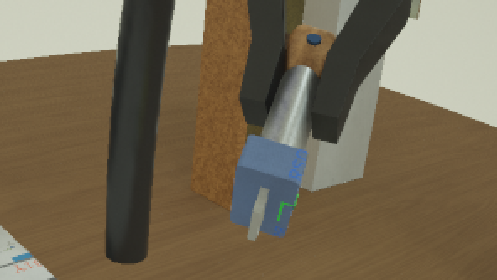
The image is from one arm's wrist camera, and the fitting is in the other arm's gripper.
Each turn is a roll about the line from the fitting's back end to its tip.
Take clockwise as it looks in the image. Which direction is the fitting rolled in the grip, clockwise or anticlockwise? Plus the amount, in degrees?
clockwise, 8°

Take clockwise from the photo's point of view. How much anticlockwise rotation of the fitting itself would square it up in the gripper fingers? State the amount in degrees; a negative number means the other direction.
8
